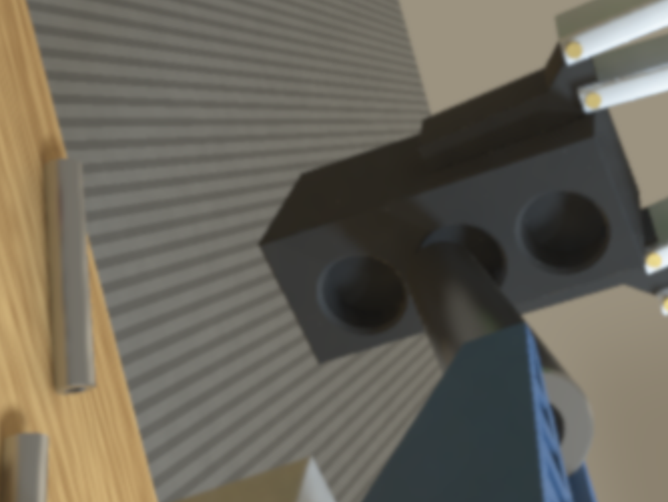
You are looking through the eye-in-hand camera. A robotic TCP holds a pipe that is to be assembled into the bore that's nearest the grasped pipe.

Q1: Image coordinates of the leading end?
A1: x=443, y=277

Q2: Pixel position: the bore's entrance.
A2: x=460, y=264

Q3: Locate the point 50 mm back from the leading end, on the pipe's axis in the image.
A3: x=467, y=319

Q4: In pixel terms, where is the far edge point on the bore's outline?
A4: x=451, y=300

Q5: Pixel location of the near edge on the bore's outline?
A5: x=470, y=227

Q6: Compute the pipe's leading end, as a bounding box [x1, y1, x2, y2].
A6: [406, 240, 479, 313]

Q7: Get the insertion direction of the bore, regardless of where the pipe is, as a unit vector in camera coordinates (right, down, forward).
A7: [0.06, -0.33, 0.94]

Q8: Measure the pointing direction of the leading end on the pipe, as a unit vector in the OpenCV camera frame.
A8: [-0.19, -0.02, 0.98]

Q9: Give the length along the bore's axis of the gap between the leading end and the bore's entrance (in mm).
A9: 4.1 mm

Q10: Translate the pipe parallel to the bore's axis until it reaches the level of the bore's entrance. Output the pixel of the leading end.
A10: x=445, y=270

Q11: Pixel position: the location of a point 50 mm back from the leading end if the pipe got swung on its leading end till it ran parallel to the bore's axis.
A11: x=414, y=385

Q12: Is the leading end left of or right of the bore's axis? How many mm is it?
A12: left, 3.8 mm

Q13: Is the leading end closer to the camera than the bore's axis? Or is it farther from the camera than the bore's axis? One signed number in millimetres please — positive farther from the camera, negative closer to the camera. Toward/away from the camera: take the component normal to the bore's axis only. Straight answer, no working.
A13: 2.9

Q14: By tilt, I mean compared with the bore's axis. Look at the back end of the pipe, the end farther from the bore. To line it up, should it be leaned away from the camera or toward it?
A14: Away

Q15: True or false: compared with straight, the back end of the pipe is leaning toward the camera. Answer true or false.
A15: true

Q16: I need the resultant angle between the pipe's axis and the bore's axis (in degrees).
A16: 23°
